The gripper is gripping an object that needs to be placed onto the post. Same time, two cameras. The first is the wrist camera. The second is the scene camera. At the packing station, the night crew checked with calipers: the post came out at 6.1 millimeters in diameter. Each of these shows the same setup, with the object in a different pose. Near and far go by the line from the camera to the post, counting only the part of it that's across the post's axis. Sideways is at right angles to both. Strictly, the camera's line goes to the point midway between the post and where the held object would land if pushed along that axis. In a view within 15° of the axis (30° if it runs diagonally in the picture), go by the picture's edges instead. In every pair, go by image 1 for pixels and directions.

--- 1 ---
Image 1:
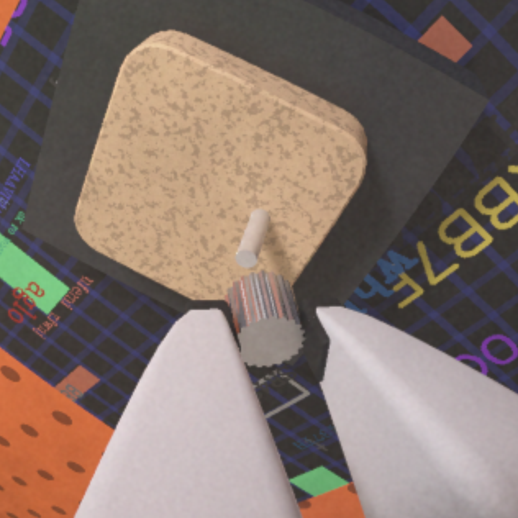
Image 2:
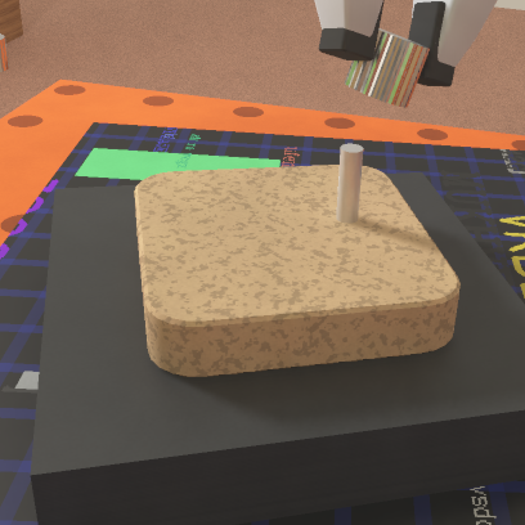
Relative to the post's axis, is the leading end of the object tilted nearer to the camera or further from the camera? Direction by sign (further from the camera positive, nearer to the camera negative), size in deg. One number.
3.2
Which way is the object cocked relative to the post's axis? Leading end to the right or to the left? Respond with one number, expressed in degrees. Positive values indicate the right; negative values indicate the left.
-20.1
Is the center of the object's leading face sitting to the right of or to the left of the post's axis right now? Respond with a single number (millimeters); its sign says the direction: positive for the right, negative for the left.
6.3
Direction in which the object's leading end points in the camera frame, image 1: [-0.01, -0.51, 0.86]

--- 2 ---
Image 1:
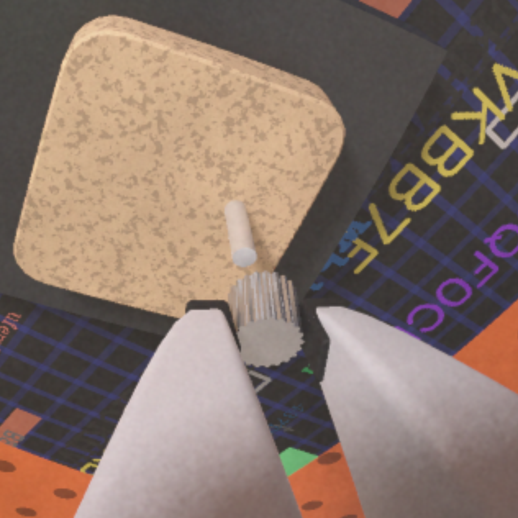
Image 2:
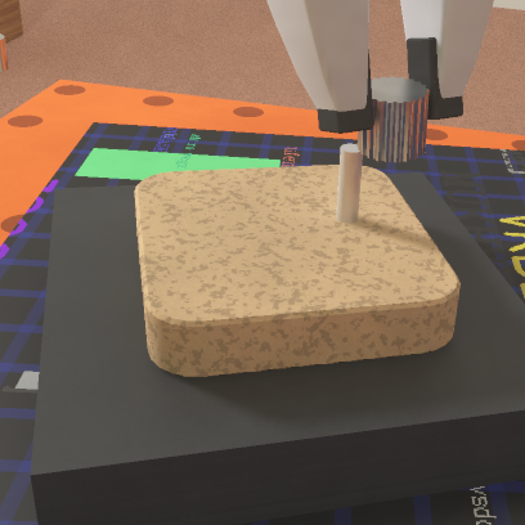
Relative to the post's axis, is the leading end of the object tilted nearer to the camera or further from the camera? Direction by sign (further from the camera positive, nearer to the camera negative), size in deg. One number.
0.0
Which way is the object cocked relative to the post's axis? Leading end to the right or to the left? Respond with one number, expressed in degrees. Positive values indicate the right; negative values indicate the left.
4.1
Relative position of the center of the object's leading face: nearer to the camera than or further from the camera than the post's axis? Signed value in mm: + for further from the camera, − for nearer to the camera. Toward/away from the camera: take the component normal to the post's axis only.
11.4
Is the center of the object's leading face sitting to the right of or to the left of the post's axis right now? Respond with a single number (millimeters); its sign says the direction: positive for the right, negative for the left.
2.4
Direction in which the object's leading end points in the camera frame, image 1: [0.08, -0.52, 0.85]

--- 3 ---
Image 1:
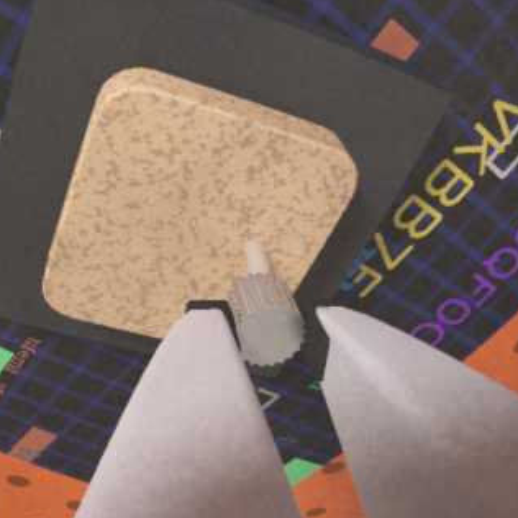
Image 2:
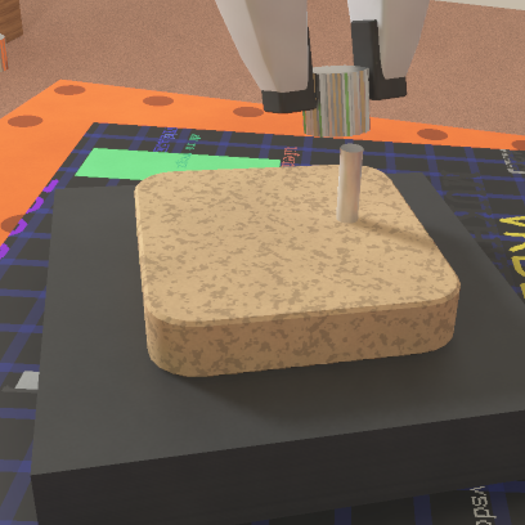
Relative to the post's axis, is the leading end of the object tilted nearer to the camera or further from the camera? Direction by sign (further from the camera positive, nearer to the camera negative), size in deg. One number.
11.4
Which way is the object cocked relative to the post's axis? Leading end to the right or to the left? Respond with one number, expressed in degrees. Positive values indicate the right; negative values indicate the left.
-4.0
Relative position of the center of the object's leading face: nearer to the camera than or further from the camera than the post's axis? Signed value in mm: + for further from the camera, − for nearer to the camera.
-3.4
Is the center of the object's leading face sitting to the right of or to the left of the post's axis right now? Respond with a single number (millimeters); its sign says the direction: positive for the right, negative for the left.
-2.4
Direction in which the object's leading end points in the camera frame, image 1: [-0.02, -0.32, 0.95]

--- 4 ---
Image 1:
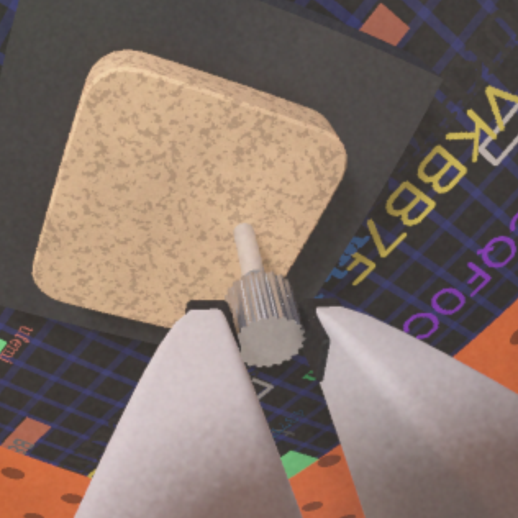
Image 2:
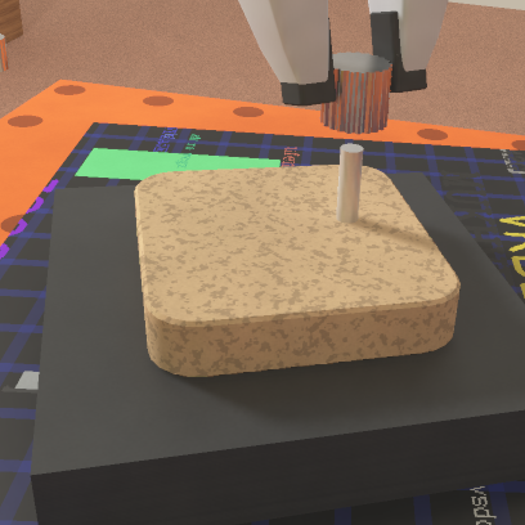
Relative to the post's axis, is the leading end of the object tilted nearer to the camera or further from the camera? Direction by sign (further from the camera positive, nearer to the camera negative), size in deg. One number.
0.0
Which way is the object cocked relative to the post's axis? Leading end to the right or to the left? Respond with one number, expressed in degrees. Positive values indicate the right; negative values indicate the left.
0.0
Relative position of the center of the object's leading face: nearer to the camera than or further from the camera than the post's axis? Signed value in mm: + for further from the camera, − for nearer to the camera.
0.0
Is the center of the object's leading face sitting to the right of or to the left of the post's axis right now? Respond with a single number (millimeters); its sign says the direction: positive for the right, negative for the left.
0.0
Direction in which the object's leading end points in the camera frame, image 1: [-0.01, -0.51, 0.86]

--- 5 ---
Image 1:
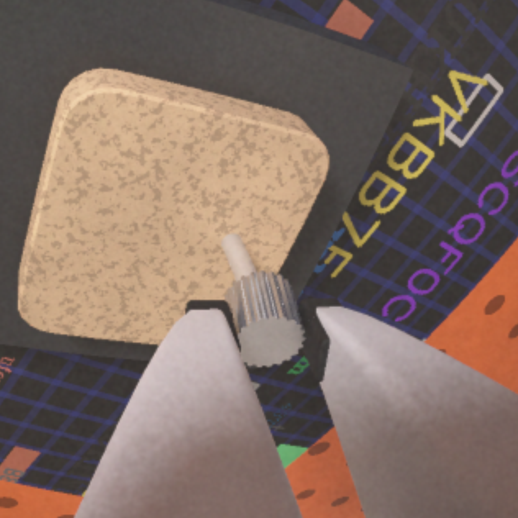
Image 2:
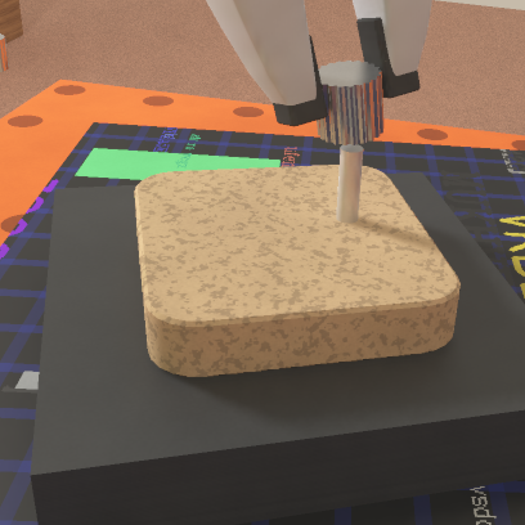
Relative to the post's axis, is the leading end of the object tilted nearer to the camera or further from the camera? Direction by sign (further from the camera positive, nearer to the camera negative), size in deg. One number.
3.4
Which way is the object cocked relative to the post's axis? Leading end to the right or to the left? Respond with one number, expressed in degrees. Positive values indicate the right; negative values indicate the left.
7.7
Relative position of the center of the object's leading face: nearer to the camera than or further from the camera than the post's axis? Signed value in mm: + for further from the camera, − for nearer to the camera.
-1.2
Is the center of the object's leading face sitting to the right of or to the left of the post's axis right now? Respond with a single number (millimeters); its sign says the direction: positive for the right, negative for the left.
0.7
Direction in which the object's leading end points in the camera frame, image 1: [-0.01, -0.51, 0.86]

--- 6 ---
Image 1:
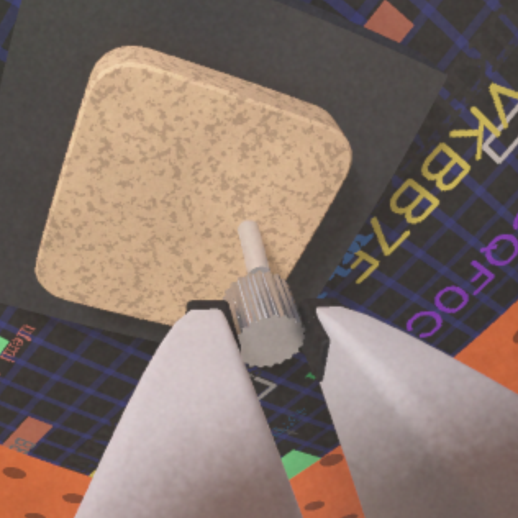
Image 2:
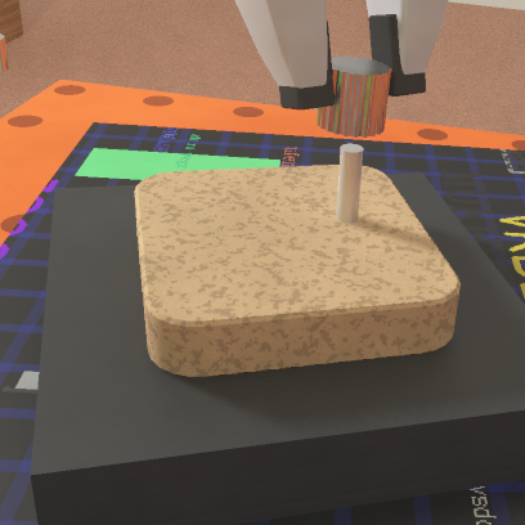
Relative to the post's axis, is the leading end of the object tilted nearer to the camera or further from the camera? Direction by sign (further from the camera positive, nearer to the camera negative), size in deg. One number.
0.1
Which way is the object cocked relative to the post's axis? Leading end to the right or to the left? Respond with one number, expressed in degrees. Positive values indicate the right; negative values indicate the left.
-3.5
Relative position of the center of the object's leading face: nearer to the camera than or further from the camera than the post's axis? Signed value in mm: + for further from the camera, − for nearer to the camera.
0.8
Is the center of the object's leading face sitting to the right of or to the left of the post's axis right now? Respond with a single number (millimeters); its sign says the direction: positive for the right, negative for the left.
-2.2
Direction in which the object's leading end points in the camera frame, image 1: [-0.07, -0.49, 0.87]
